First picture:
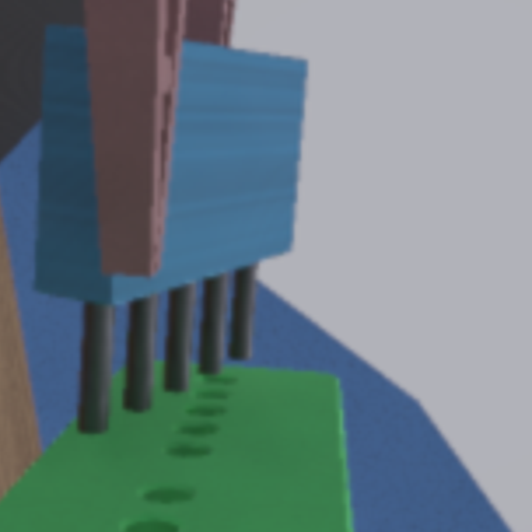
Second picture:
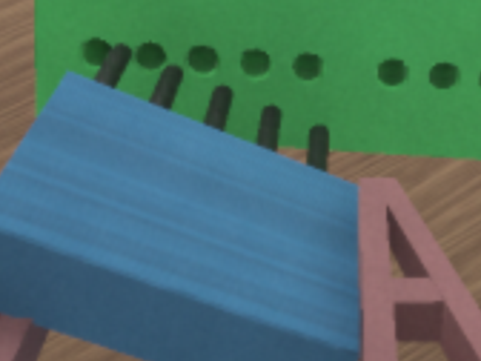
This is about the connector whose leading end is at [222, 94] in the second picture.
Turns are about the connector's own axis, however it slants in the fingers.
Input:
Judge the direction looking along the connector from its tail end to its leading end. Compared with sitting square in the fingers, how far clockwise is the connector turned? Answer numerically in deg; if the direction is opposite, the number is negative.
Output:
23
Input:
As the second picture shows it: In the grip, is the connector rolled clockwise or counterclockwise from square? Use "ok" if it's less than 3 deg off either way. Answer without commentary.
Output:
clockwise
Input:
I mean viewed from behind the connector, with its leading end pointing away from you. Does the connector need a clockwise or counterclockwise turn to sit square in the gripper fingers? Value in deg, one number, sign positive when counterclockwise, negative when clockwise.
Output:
23
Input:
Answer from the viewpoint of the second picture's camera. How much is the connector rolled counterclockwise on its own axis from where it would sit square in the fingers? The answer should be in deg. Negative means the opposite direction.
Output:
-23
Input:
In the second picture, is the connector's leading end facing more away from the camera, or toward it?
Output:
away
